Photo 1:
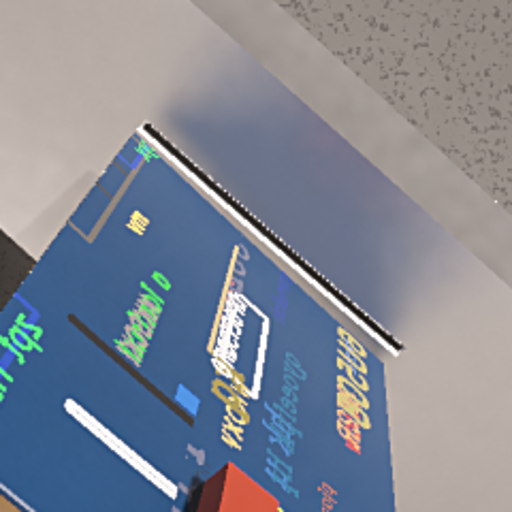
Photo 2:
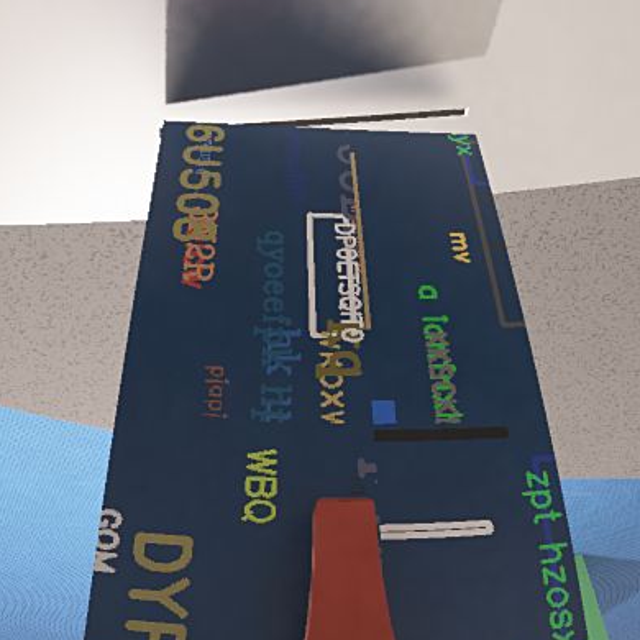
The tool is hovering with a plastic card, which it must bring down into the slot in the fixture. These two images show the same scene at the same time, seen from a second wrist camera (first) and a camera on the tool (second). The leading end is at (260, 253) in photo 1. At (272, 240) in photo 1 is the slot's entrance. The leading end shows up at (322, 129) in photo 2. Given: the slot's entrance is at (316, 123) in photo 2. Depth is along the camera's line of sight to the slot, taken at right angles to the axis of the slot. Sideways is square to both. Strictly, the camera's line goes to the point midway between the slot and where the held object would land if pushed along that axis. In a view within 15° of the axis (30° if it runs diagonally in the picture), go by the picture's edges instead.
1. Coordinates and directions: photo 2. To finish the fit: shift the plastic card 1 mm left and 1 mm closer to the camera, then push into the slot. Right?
Not yet. That move goes the wrong way. Swing the plastic card's tail end 6° right and 3° closer to the camera, pivoting on its leading end. Turn it 4° counterclockwise, as seen from its tail end. Shift the plastic card 1 mm left and 1 mm farther from the camera. Then guide it straight in.
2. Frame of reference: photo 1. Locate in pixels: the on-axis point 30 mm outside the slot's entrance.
(231, 318)
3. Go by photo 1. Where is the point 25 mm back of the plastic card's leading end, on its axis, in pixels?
(246, 321)
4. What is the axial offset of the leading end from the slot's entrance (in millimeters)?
4
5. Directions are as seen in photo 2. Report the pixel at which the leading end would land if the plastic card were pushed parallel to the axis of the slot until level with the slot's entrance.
(319, 116)
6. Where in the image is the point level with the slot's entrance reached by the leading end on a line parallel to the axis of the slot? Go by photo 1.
(265, 245)
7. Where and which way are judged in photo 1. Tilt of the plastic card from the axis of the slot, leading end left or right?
left
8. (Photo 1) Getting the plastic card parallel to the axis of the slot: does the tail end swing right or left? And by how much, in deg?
6° left
